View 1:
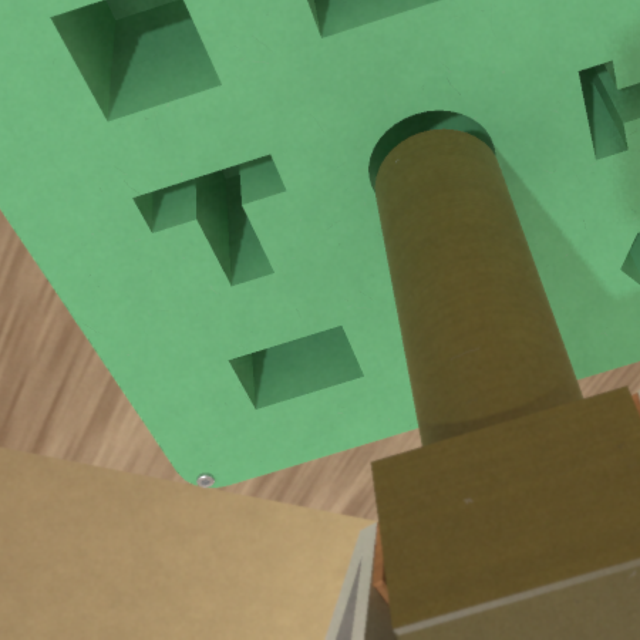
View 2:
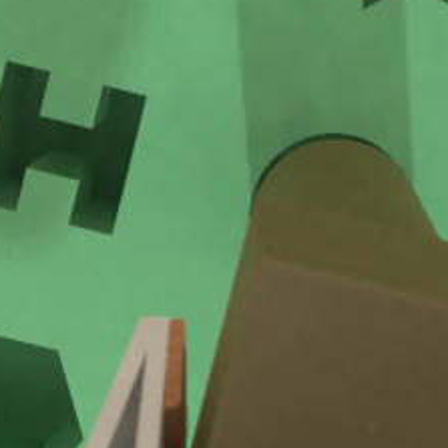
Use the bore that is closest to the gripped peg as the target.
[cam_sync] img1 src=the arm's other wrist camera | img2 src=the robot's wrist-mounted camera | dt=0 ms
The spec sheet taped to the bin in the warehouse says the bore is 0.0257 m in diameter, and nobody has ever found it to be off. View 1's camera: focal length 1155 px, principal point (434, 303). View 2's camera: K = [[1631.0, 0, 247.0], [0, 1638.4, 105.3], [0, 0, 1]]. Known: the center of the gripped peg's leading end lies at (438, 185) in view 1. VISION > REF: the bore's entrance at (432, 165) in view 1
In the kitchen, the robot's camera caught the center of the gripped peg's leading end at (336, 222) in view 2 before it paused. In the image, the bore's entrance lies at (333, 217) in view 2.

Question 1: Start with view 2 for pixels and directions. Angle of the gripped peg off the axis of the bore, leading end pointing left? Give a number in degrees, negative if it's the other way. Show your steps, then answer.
Leading end at (336, 222)
50 mm back along its center line: (358, 309)
If it were straight, that would be at (366, 274)
The difference has a component of 6.9 px left
At about 8.46 px/mm, that's 6.9 / 8.46 = 0.8 mm
Its rear end leans asin(0.8 / 50) = 1° that way, so its leading end points right
Answer: -1

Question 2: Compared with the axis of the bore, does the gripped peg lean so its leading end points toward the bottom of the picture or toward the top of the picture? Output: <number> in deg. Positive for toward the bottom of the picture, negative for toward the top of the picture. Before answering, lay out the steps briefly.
Leading end at (336, 222)
50 mm back along its center line: (358, 309)
If it were straight, that would be at (366, 274)
The difference has a component of 35.2 px toward the bottom of the picture
At about 8.44 px/mm, that's 35.2 / 8.44 = 4.2 mm
Its rear end leans asin(4.2 / 50) = 5° that way, so its leading end points toward the top of the picture
Answer: -5

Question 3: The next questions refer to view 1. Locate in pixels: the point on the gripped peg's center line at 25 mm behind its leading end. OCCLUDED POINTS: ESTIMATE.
(458, 258)

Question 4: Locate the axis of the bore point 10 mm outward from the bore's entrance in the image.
(441, 195)

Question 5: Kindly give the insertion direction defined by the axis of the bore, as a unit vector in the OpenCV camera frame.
[-0.16, -0.66, 0.74]

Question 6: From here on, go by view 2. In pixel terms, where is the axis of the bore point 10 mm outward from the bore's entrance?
(338, 225)

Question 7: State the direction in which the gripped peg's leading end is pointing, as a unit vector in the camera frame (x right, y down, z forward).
[0.00, -0.14, 0.99]

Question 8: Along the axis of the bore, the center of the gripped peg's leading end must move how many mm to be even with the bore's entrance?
6.8 mm

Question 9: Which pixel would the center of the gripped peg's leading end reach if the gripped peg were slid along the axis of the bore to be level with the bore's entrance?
(333, 216)

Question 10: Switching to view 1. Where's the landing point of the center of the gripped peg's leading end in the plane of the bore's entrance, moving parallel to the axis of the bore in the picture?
(433, 166)
